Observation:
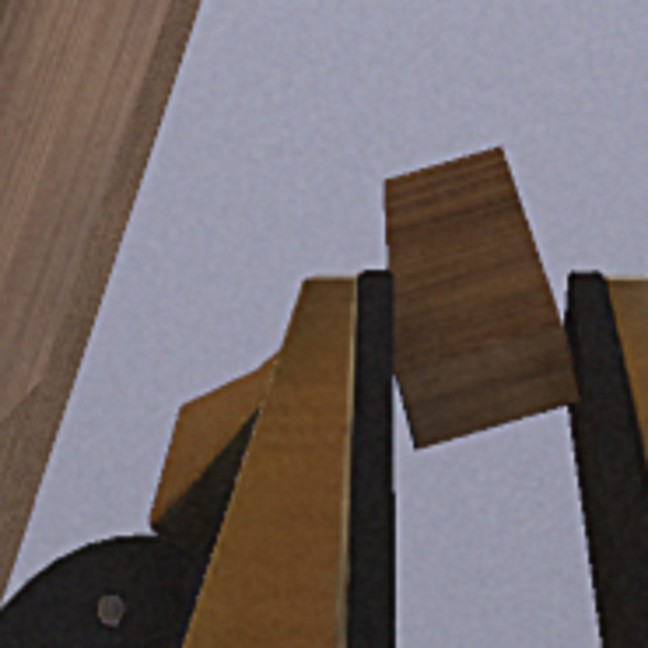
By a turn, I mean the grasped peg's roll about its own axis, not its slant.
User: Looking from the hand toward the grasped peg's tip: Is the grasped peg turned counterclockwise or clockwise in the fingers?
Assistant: Counterclockwise
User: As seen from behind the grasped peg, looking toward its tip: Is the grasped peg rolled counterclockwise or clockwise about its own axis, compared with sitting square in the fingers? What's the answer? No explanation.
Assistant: Counterclockwise
